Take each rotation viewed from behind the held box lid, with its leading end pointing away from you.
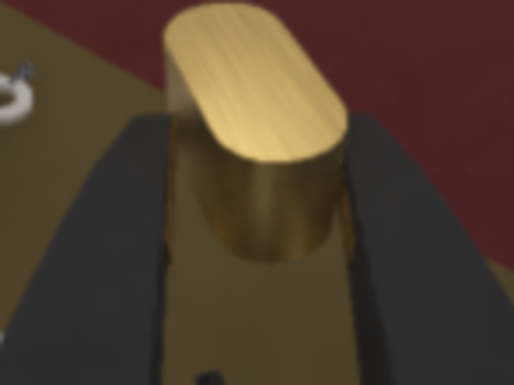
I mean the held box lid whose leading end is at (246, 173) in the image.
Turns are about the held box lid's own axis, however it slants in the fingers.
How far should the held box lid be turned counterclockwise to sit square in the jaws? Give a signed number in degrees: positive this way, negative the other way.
-19.1
